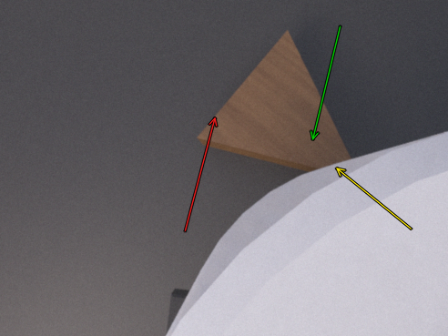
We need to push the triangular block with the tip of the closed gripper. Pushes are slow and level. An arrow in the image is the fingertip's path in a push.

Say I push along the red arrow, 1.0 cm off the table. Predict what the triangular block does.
It slides, and turns clockwise by about 30° (seen from above).
